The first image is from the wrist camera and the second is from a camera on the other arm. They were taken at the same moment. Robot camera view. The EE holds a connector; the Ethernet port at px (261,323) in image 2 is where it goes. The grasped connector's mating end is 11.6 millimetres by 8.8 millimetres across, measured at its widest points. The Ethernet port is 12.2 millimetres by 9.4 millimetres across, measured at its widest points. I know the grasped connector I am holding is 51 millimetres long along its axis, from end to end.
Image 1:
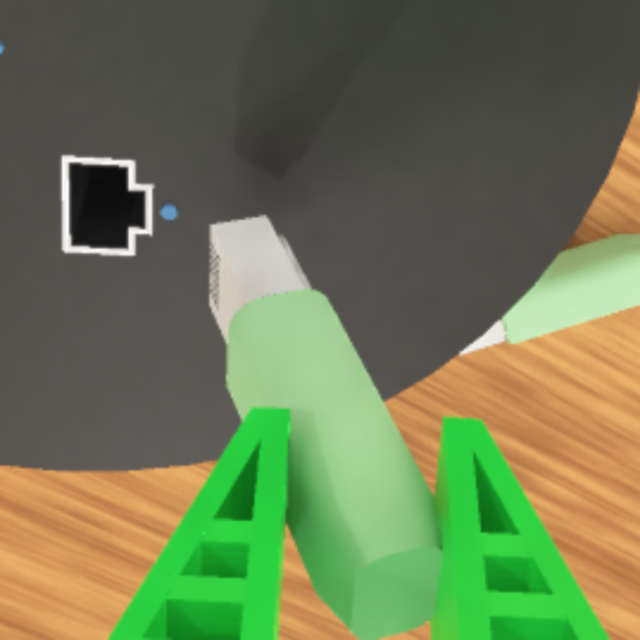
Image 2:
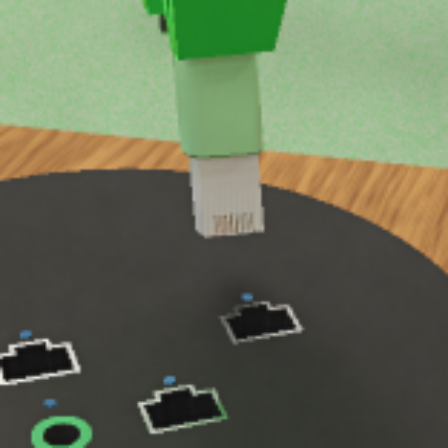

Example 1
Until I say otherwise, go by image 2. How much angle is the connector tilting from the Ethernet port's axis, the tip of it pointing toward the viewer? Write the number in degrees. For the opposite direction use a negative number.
21
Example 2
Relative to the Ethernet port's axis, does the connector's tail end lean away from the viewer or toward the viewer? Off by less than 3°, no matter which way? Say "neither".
Away
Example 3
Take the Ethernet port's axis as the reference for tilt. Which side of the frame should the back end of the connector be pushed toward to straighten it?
Right
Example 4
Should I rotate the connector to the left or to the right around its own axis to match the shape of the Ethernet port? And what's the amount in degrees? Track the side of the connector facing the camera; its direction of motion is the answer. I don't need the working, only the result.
1° left
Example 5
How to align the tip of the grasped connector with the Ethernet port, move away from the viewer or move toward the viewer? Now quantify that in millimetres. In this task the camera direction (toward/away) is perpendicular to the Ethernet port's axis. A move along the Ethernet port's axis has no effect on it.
16.7 mm toward
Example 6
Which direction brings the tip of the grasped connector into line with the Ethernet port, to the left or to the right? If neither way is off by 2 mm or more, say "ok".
Right
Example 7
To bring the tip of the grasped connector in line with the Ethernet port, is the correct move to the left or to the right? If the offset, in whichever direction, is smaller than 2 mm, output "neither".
Right
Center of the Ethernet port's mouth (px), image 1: [98, 206]
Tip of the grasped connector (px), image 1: [236, 259]
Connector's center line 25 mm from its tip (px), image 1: [306, 404]
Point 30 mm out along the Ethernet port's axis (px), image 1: [54, 364]
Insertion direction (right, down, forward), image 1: [0.02, -0.47, 0.88]
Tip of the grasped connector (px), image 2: [230, 231]
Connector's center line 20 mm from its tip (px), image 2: [220, 126]
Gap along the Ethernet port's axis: 9.7 mm
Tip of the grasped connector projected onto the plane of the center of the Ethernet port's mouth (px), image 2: [231, 273]
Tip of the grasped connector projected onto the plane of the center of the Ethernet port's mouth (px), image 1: [243, 212]
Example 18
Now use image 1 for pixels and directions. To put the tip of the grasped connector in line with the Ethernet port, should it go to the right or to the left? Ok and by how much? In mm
17.3 mm left
